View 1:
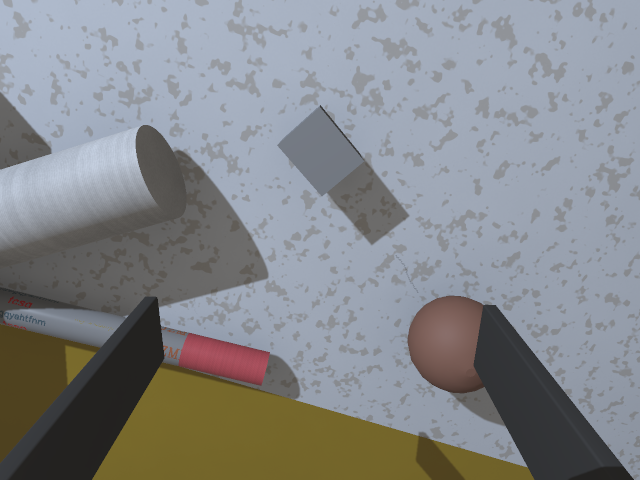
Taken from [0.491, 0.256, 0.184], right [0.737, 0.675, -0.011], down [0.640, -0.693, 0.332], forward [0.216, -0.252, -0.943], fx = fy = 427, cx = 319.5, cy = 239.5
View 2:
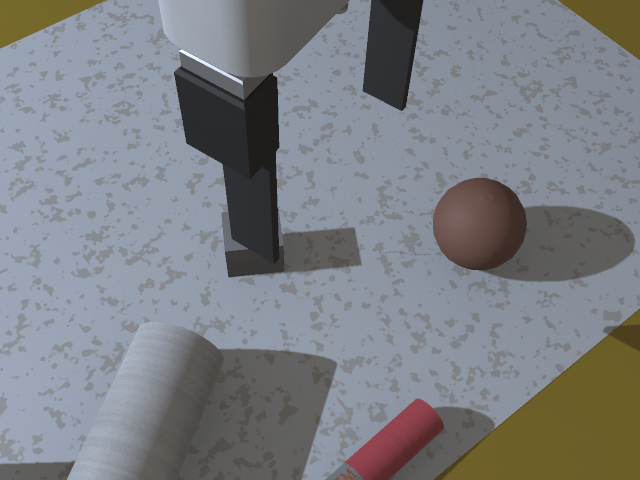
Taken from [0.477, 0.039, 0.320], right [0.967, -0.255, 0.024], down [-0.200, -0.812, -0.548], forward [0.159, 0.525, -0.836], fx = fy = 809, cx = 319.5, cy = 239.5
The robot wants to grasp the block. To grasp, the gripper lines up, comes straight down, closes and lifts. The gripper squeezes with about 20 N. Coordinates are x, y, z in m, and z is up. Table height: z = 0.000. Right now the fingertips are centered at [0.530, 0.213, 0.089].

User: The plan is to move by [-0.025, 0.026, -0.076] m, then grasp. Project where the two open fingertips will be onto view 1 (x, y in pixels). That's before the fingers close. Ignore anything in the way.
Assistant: [219, 146] and [422, 150]

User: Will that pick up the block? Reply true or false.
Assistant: true

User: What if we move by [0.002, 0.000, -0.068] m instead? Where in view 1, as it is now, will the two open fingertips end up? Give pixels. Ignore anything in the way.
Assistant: [226, 241] and [423, 246]

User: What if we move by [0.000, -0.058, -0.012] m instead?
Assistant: [67, 426] and [321, 432]

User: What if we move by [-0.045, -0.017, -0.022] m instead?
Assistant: [27, 231] and [304, 238]

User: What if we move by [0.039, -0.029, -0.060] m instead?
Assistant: [249, 351] and [437, 355]

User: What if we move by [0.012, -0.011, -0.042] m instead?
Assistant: [214, 306] and [436, 311]
